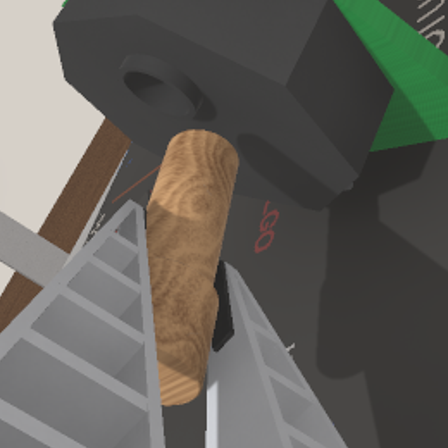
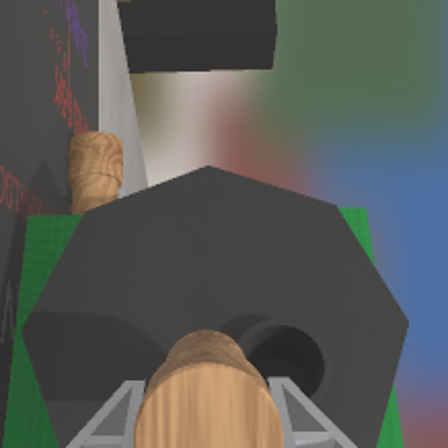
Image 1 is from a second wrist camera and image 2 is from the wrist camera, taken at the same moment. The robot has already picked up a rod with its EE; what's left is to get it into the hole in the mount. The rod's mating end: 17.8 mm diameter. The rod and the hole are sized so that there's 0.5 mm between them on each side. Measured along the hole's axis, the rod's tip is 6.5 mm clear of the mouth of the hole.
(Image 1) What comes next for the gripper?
Swing the rod's back end 7° to the left and 27° away from the viewer, pivoting on its tip. Move the rod 17 mm to the left and 2 mm toward the viewer. Then slide it straight in.
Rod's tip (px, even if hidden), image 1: [203, 151]
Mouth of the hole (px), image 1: [155, 94]
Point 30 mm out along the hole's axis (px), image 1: [95, 197]
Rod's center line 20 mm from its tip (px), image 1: [187, 213]
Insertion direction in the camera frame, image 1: [0.47, -0.79, 0.40]
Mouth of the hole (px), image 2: [282, 364]
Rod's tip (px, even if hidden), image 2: [206, 370]
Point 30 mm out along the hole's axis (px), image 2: [294, 312]
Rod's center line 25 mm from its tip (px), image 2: [206, 393]
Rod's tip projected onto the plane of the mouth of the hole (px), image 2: [206, 379]
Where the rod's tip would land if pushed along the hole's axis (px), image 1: [215, 130]

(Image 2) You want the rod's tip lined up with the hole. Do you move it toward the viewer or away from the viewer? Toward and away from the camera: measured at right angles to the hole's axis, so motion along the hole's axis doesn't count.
Away

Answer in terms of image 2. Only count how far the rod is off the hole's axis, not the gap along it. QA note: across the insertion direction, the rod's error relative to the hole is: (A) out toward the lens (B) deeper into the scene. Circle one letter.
A
